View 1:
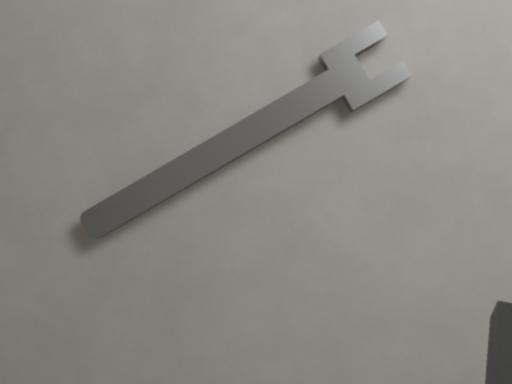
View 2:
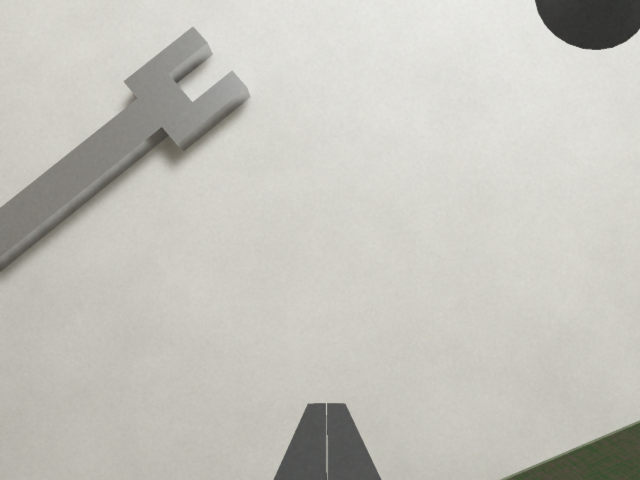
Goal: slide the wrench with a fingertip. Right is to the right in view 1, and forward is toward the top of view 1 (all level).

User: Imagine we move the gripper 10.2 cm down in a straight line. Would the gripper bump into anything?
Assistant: No.
